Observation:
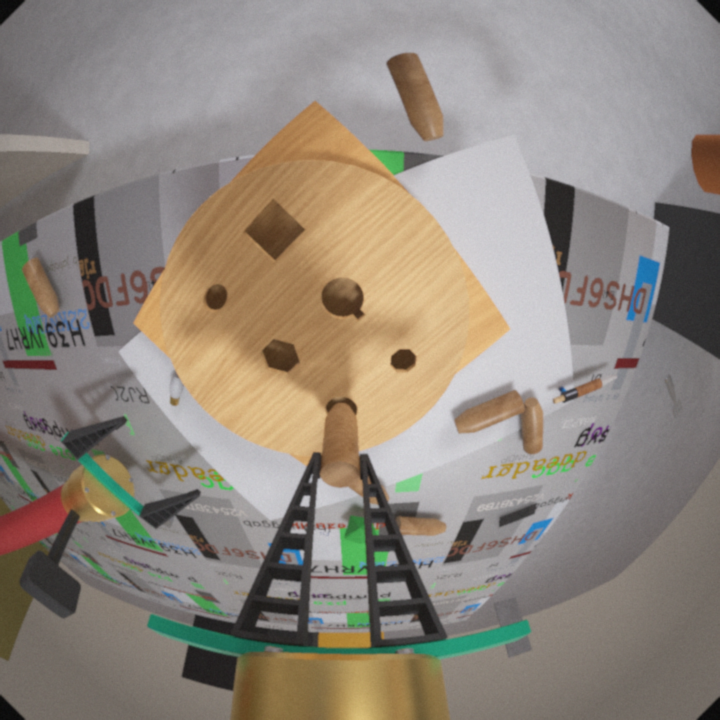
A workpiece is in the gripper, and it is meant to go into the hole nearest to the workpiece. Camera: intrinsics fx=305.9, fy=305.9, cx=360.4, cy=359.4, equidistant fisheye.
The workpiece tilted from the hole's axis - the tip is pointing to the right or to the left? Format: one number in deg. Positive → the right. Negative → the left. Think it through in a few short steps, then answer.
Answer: Tip at (341, 410)
50 mm back along its center line: (340, 468)
If it were straight, that would be at (340, 468)
The difference has a component of 0.2 px to the right
At about 2.0 px/mm, that's 0.2 / 2.0 = 0.1 mm
Its rear end leans asin(0.1 / 50) = 0° that way
So: 0
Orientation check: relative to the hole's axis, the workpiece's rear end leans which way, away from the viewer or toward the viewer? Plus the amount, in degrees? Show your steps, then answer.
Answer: If it were straight, the workpiece would be seen about 36° from end-on
It's seen about 36° from end-on
Its rear end leans 36 - 36 = 0°
So: 0 deg
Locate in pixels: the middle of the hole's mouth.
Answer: (341, 410)
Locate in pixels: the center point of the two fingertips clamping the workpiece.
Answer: (340, 456)
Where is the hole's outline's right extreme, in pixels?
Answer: (357, 410)
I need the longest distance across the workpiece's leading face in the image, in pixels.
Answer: 19 px
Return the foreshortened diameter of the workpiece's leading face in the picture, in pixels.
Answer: 15 px
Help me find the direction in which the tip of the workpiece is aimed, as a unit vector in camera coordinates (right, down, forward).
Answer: [-0.04, -0.45, 0.89]
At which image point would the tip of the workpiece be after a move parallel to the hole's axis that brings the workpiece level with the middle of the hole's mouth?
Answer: (341, 409)
